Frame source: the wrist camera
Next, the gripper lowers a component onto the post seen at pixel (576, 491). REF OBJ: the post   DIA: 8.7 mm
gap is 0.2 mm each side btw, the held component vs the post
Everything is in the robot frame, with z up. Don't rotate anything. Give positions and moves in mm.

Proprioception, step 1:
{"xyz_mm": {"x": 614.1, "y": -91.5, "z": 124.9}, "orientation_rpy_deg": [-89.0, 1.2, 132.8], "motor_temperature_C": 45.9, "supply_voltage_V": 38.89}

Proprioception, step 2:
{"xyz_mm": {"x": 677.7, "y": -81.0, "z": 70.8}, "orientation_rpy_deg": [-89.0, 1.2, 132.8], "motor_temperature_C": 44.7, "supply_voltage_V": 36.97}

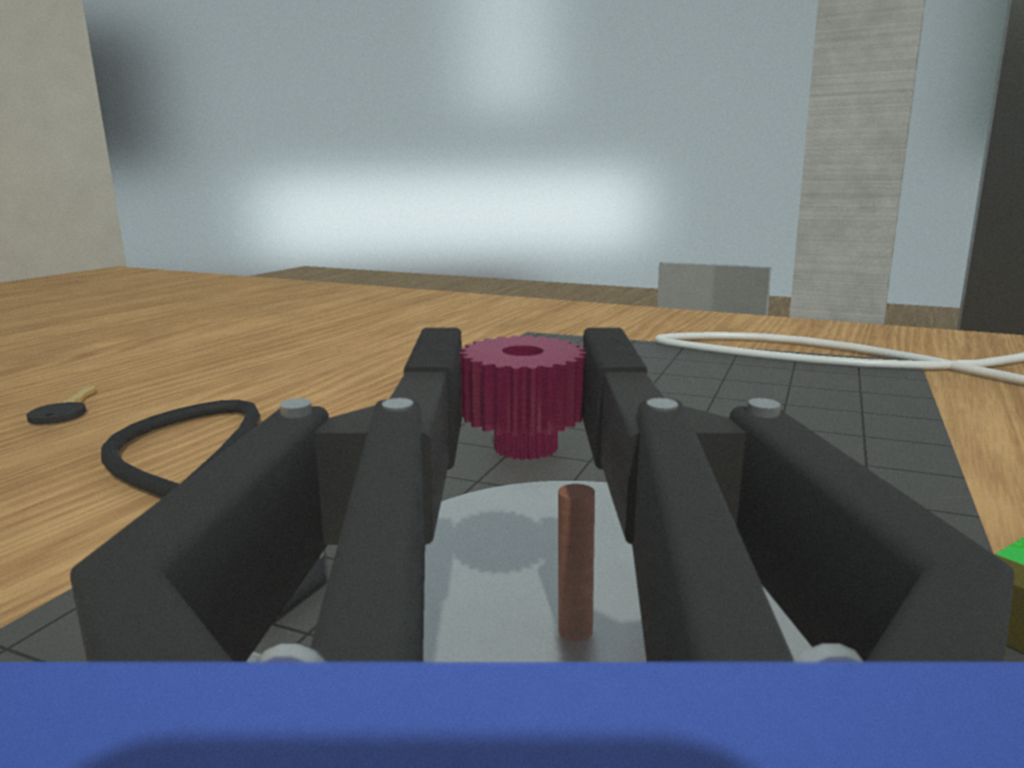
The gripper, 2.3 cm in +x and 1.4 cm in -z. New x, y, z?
{"x": 700.7, "y": -81.0, "z": 56.8}

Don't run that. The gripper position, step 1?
{"x": 614.1, "y": -91.5, "z": 124.9}

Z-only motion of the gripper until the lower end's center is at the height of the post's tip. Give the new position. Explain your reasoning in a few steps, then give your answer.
Now at {"x": 677.7, "y": -81.0, "z": 70.8}
Move by {"x": 0.0, "y": 0.0, "z": -20.5}
x: 677.7 + 0.0 = 677.7
y: -81.0 + 0.0 = -81.0
z: 70.8 - 20.5 = 50.3
=> {"x": 677.7, "y": -81.0, "z": 50.3}
